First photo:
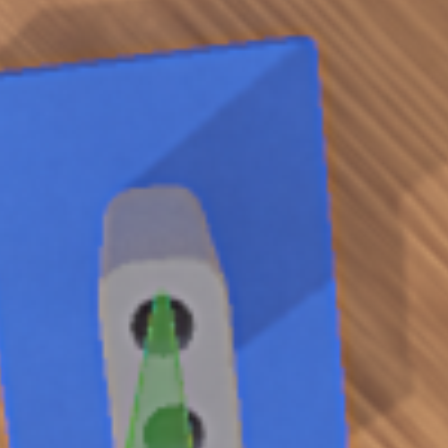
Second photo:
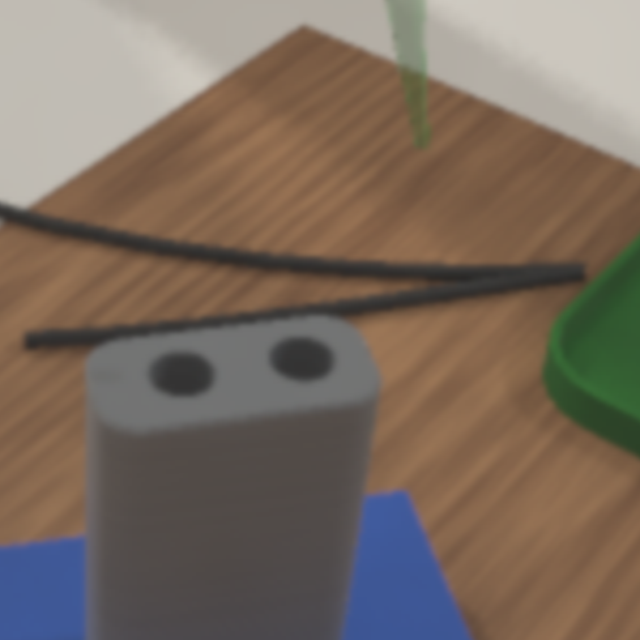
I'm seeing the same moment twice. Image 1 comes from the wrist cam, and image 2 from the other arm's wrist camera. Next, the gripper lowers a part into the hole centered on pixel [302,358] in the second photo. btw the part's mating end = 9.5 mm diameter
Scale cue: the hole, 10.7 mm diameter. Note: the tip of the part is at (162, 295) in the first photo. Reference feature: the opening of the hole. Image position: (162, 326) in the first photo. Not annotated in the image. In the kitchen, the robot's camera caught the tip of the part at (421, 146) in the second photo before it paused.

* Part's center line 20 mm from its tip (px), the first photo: (160, 364)
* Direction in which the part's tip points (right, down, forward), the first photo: [0.09, -0.41, 0.91]
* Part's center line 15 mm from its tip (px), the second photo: (411, 59)
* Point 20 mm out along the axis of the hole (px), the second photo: (312, 258)
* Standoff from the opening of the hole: 38.8 mm
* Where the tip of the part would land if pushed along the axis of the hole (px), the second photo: (393, 348)
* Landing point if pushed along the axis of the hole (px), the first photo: (155, 239)
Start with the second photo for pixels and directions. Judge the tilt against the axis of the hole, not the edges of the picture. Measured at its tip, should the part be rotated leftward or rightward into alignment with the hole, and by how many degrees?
Leftward, 12°
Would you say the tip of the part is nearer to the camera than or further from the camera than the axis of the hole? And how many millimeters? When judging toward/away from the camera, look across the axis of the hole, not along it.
Further, 5.2 mm
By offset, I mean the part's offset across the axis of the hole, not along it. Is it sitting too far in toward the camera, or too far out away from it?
Too far out away from it
